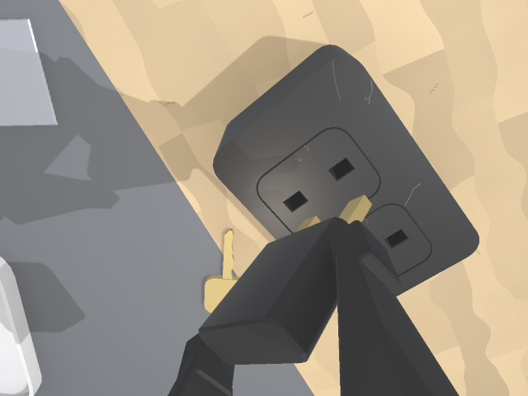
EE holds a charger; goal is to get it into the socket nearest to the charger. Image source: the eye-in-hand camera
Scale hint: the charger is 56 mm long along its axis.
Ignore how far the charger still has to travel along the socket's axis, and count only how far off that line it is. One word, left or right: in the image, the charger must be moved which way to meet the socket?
left

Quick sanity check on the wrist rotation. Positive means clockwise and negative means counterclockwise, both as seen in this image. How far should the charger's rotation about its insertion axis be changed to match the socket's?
3°

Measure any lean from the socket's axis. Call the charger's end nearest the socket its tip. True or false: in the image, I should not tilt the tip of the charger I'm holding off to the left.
False

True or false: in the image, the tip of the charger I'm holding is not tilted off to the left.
True

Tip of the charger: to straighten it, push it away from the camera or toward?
Away

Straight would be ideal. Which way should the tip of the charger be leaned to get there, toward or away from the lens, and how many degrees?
Away from the lens, 4°

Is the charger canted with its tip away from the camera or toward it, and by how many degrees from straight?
Tip toward the camera, 4°
